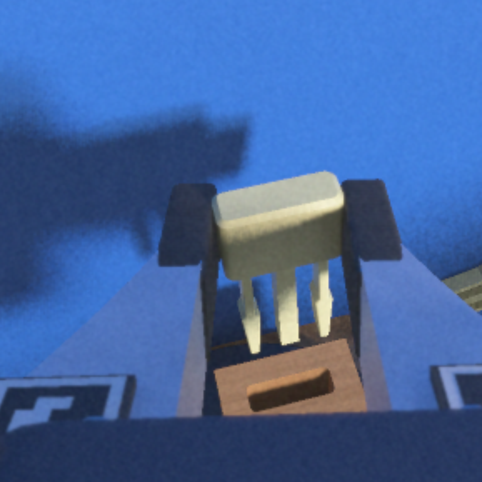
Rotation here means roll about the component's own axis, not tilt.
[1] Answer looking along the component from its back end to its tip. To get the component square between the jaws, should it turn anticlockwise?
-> no
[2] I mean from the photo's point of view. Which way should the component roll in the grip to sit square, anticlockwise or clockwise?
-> clockwise
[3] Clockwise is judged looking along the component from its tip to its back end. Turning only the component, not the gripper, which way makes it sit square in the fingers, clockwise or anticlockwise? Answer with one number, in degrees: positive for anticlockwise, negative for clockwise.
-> 13
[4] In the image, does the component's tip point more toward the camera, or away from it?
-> away
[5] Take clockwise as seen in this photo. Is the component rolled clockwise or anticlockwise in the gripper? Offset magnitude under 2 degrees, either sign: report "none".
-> anticlockwise
